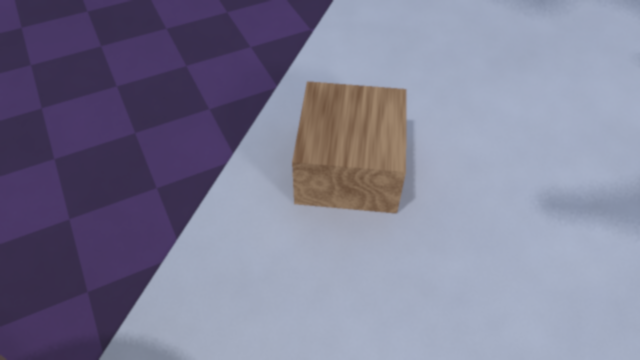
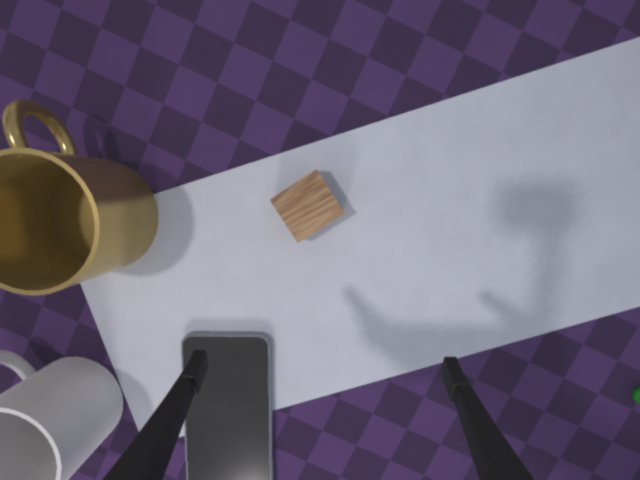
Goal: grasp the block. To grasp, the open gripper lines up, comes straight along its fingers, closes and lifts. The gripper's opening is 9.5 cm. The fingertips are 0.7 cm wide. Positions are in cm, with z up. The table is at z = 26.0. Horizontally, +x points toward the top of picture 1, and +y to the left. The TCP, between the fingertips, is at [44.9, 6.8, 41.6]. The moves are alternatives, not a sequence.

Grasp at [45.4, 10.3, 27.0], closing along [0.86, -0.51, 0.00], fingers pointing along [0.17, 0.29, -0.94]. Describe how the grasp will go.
A finger catches its edge, and pushes it aside.

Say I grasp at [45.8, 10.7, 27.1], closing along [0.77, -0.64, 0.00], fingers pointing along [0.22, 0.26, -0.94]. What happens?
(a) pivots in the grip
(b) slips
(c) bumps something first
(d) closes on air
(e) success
b

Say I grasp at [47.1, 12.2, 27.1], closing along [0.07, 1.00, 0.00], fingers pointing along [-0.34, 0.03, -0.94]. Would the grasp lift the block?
Yes.

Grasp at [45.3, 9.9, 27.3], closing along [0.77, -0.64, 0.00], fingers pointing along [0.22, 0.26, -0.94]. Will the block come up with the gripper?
No

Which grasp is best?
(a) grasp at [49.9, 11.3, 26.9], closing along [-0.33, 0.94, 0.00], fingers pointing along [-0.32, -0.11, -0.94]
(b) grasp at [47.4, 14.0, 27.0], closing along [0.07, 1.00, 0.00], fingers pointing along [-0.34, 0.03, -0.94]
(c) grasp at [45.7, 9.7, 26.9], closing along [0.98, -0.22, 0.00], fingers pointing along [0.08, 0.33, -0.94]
(b)

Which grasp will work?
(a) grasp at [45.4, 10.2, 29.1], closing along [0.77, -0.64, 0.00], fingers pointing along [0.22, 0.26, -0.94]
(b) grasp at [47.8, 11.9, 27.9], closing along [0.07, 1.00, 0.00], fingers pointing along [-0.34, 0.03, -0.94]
(b)
